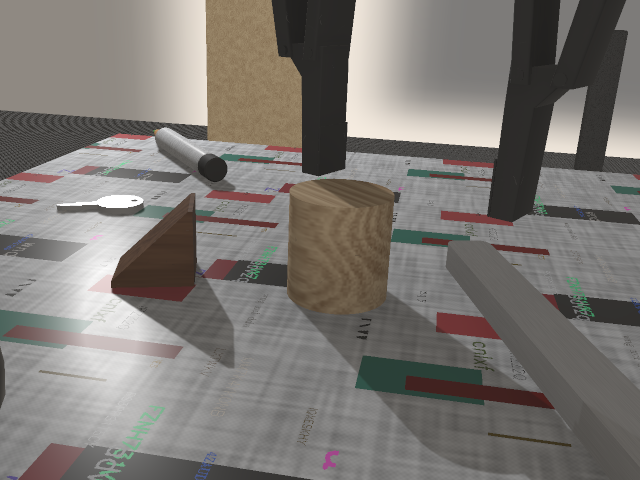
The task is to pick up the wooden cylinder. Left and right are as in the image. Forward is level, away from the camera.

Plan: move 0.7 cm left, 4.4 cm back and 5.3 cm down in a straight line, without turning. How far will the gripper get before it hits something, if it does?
About 0.3 cm
